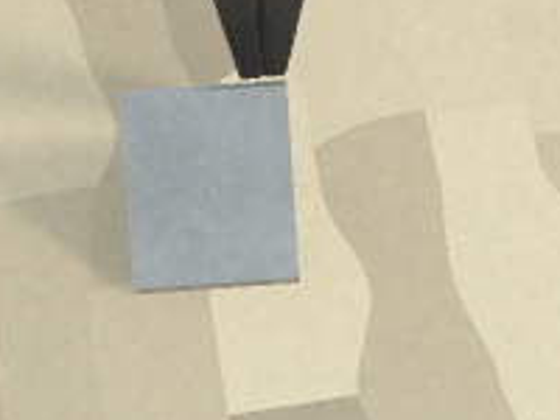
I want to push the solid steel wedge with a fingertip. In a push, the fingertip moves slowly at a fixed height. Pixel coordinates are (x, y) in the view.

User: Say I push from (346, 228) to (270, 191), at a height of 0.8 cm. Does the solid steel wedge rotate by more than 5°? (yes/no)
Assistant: yes
